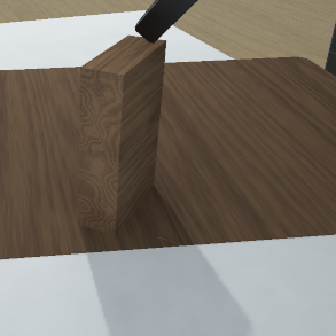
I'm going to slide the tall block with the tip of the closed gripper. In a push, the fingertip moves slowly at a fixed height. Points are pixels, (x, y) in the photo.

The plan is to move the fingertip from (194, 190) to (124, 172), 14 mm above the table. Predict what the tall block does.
It slides, and turns counterclockwise by about 30° (seen from above).
